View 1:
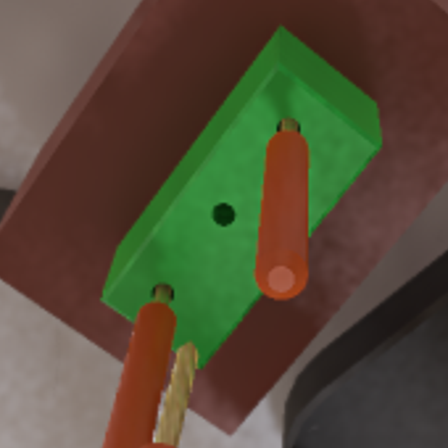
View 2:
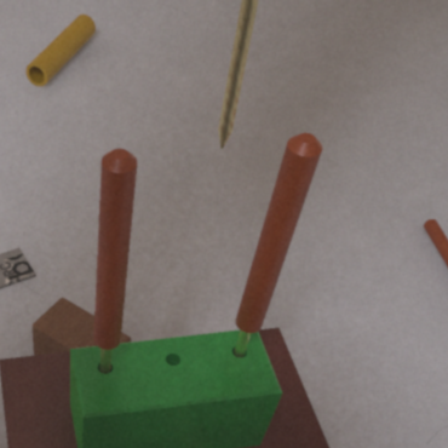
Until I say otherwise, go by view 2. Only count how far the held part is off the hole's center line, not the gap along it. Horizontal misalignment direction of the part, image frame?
right
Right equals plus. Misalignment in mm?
2 mm
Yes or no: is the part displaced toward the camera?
No
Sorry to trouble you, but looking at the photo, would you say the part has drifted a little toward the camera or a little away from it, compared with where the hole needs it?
away
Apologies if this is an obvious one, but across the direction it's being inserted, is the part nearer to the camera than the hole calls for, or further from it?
further
